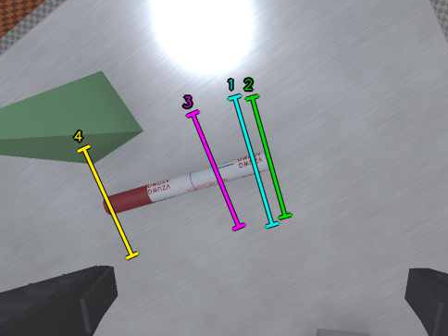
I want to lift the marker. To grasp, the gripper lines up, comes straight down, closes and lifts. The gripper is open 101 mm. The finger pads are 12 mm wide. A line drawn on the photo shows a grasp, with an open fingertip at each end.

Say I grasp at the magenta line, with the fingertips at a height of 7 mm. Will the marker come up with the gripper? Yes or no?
Yes
